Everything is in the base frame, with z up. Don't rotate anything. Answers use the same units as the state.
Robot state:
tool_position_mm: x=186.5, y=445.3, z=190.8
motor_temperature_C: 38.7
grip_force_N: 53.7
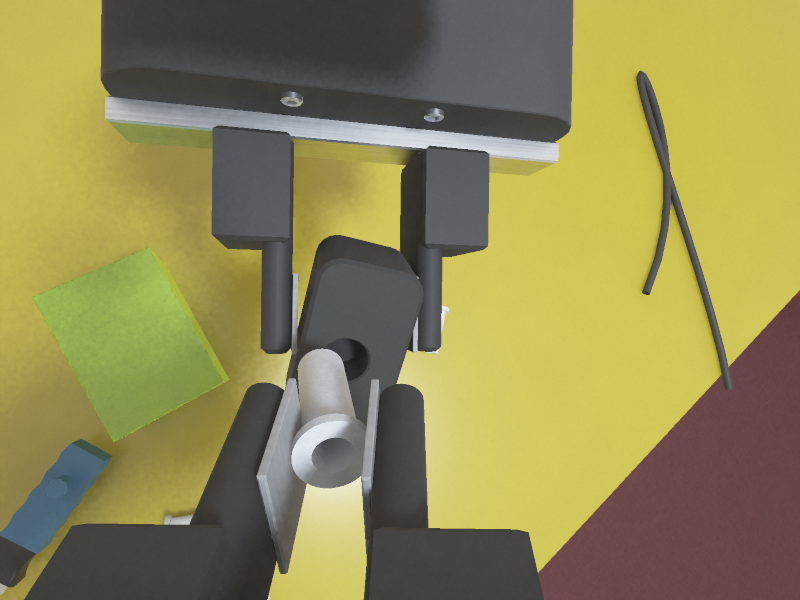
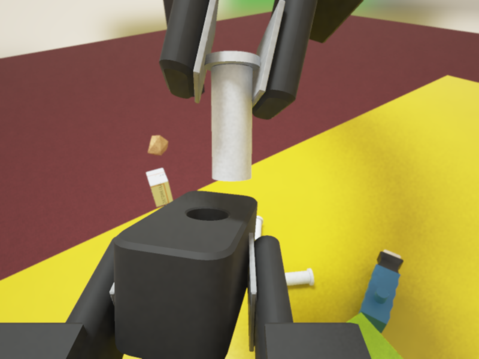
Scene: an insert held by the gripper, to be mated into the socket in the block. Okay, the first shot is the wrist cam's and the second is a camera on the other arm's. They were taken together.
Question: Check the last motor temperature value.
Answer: 38.7 C
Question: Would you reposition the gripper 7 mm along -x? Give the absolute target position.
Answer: x=179.5, y=445.3, z=190.8
